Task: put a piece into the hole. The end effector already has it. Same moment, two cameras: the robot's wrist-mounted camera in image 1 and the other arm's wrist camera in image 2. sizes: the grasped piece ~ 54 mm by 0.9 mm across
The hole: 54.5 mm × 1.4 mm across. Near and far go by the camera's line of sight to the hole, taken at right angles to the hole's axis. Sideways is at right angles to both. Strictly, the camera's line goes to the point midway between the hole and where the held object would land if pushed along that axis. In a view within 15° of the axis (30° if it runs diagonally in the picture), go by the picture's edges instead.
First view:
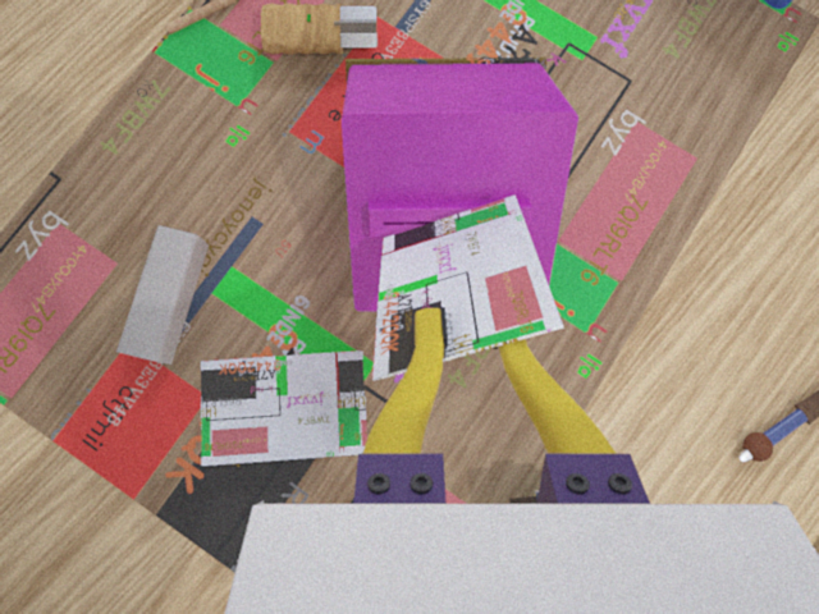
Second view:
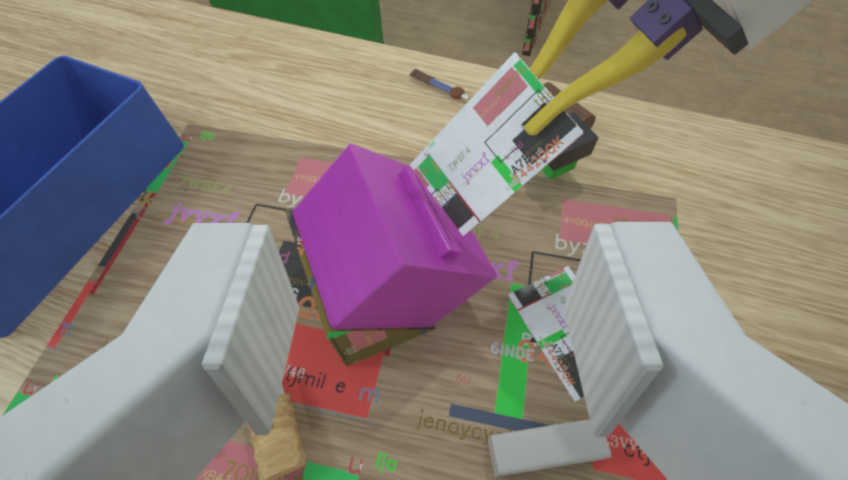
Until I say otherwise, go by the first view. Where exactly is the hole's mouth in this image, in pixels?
[449, 222]

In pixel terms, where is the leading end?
[448, 217]

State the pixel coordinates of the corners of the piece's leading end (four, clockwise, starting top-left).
[386, 237], [511, 196], [511, 198], [387, 238]

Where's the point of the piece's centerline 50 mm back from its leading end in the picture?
[456, 284]

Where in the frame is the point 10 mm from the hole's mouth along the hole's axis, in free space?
[452, 235]

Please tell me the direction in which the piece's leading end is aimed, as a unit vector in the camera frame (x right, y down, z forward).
[0.00, -0.56, 0.83]

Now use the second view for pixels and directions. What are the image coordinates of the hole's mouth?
[433, 207]

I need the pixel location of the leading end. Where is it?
[436, 199]

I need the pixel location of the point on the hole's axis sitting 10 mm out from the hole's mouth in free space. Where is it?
[444, 197]

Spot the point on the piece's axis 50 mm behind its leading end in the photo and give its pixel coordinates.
[496, 141]

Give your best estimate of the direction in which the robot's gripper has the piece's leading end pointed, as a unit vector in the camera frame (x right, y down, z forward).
[-0.63, 0.58, 0.52]

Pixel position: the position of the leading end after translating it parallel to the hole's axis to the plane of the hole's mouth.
[427, 208]

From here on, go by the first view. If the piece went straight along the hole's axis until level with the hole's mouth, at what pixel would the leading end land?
[446, 208]

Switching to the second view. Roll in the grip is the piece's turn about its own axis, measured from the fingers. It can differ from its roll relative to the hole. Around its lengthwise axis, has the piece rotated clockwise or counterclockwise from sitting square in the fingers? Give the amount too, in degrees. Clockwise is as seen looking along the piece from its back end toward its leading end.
Counterclockwise, 20°

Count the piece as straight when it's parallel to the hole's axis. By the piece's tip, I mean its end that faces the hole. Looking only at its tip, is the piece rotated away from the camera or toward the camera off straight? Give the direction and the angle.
Away from the camera, 4°

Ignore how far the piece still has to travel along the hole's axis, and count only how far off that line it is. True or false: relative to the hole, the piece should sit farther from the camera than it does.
True

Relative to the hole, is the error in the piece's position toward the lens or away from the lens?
Toward the lens

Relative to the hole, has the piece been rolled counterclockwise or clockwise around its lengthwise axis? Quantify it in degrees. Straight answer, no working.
Counterclockwise, 20°

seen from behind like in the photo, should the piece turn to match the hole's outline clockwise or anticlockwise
clockwise

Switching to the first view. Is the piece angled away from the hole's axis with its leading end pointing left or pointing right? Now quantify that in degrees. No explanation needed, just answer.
Right, 1°
